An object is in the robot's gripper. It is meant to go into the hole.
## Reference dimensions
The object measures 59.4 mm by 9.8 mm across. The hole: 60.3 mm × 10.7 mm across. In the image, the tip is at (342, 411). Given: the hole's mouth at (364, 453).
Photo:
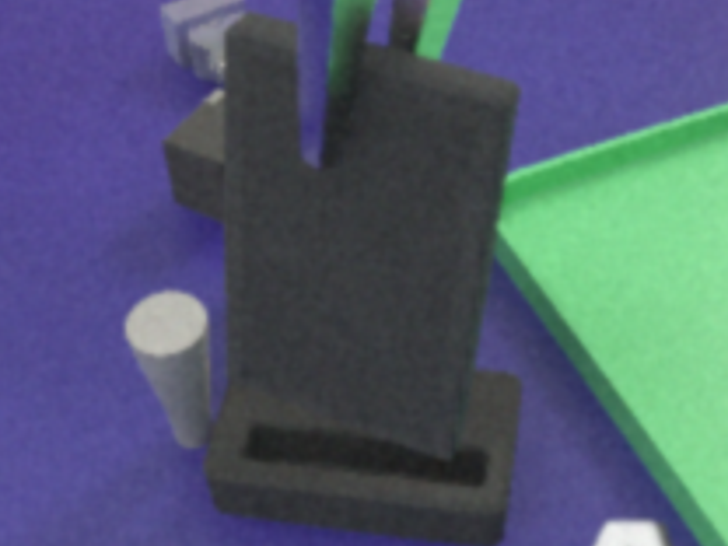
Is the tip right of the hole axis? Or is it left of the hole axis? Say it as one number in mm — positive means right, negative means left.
-4.4

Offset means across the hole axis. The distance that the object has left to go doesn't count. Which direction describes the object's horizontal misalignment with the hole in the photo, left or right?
Left

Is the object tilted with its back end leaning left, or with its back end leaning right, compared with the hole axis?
right

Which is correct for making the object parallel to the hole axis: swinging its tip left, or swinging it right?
right

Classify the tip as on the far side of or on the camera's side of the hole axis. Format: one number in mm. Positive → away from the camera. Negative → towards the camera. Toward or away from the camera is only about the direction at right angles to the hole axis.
5.2

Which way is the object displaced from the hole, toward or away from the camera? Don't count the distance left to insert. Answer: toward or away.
away

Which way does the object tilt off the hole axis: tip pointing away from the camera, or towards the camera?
towards

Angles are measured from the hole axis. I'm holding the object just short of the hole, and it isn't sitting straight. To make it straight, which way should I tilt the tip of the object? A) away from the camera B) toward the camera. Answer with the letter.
A

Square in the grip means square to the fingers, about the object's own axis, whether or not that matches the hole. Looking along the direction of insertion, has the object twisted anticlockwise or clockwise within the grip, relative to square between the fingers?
anticlockwise

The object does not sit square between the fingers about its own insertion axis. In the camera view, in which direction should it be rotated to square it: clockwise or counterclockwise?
Clockwise

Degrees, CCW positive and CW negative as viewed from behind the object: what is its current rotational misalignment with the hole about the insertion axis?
-14°

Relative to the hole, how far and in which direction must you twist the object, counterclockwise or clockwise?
Twist it 14° counterclockwise.

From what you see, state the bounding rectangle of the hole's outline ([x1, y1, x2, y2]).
[240, 421, 489, 486]

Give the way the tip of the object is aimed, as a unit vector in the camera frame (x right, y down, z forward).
[-0.10, 0.74, 0.67]

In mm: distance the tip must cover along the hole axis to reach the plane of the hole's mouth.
11.1 mm

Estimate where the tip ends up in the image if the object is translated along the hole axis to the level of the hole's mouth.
(345, 438)

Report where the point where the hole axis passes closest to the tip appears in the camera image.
(362, 427)
